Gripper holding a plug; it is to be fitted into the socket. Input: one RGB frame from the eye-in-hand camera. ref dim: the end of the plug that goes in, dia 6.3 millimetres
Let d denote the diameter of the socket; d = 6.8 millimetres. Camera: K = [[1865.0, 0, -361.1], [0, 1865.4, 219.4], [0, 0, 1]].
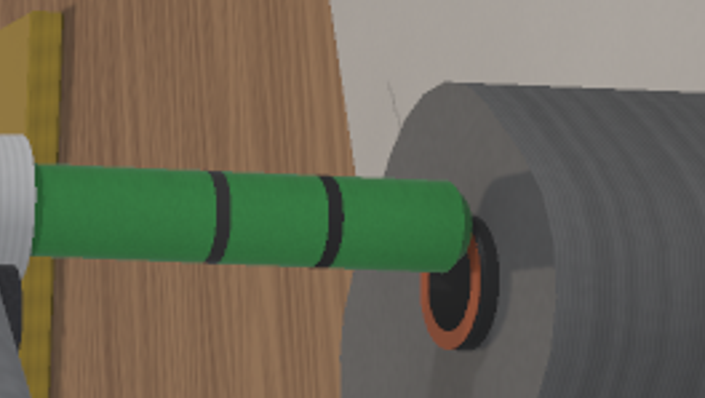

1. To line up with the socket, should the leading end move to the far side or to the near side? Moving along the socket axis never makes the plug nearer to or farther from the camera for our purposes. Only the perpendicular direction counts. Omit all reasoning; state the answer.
Far side
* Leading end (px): (457, 227)
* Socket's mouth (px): (449, 282)
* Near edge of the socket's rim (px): (471, 284)
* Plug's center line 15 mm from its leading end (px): (238, 218)

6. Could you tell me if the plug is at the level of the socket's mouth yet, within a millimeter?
Yes
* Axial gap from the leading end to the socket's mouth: 0.0002 m
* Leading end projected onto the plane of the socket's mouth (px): (459, 227)
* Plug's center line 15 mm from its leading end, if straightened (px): (238, 218)
